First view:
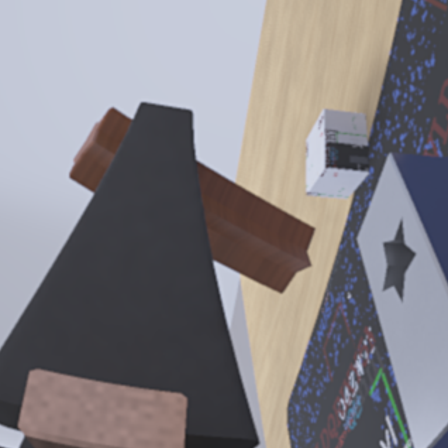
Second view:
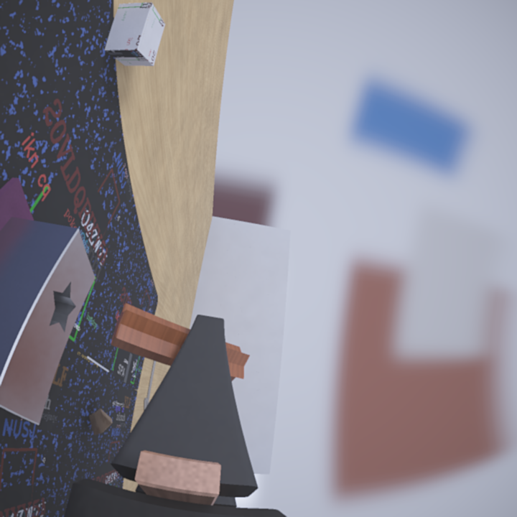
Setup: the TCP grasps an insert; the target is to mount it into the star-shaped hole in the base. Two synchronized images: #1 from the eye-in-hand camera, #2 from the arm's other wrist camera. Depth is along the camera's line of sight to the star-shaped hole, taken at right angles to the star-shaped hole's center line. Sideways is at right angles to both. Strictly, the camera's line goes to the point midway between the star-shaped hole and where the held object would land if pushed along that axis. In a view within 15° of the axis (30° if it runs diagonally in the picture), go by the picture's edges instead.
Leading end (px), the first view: (294, 259)
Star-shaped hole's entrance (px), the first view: (396, 261)
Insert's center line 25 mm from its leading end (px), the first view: (198, 207)
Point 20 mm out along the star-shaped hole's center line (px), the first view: (312, 257)
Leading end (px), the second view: (118, 323)
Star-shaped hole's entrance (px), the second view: (63, 307)
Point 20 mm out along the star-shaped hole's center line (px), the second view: (109, 319)
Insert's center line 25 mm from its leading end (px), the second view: (181, 347)
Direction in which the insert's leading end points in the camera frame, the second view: [-0.80, -0.42, -0.44]
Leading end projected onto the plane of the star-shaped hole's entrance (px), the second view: (62, 308)
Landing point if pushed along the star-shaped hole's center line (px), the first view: (397, 265)
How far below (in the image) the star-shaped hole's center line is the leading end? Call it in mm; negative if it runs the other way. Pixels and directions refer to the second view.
+1
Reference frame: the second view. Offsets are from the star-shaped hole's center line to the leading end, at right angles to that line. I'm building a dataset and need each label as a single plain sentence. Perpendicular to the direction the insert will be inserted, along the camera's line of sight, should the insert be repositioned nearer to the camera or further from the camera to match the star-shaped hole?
It should be repositioned further from the camera.
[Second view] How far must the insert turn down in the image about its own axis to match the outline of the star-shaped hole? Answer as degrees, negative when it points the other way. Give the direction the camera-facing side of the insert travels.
+14
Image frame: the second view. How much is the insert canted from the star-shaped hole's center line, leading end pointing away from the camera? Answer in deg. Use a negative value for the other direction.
-25
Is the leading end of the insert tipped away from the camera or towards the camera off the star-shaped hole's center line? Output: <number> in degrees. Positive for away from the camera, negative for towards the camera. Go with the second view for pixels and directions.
-25
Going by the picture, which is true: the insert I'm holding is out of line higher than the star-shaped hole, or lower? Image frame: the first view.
lower
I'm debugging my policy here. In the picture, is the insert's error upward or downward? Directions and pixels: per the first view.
Downward
